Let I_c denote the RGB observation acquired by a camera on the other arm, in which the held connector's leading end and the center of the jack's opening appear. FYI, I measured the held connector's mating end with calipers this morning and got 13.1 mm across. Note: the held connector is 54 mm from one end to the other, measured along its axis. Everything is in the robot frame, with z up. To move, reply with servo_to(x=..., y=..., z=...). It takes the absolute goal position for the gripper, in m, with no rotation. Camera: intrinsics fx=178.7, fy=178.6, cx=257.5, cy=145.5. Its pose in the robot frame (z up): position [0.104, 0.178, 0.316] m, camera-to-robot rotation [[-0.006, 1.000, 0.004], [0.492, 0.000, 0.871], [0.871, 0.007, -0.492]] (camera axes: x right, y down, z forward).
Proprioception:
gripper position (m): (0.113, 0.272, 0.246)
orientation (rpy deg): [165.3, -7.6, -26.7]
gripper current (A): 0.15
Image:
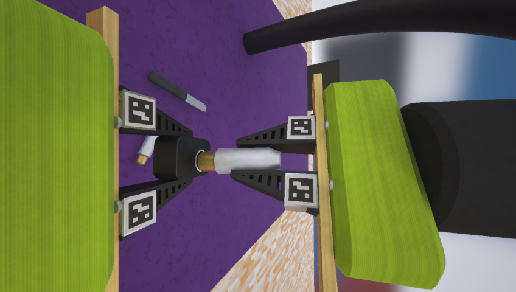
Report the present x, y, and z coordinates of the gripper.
(0.113, 0.272, 0.246)
